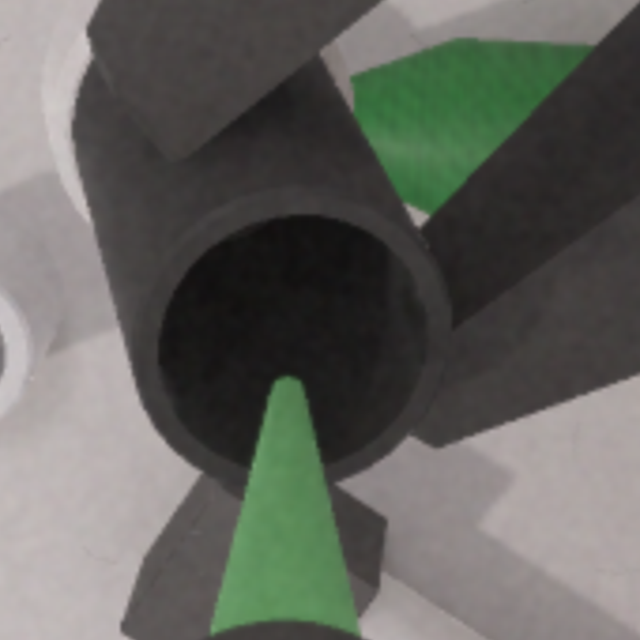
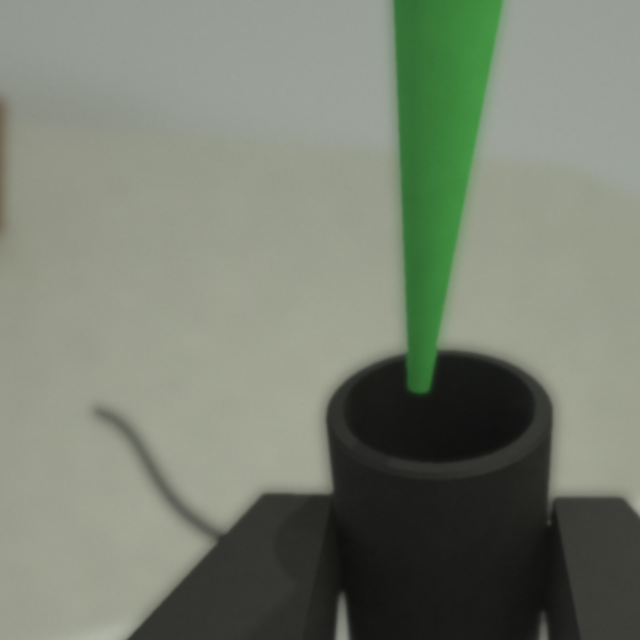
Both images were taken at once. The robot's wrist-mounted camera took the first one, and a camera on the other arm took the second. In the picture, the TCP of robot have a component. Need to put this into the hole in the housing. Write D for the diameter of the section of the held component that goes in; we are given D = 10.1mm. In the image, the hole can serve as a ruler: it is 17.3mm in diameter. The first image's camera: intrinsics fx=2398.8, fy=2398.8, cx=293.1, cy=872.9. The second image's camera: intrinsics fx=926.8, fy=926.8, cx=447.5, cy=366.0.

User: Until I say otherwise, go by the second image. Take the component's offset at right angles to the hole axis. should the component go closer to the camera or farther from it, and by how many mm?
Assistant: closer to the camera, 2.2 mm
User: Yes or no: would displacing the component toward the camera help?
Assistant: Yes
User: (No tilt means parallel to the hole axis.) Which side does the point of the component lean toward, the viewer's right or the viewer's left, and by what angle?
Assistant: The viewer's left, 6°
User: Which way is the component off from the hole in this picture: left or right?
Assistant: left
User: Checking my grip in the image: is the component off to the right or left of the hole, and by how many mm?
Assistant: Left, 1.8 mm
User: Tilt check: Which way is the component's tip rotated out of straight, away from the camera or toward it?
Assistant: The tip is rotated 8° toward the camera.
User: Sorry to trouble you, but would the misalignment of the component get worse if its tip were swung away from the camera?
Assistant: No
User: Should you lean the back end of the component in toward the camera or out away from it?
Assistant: toward
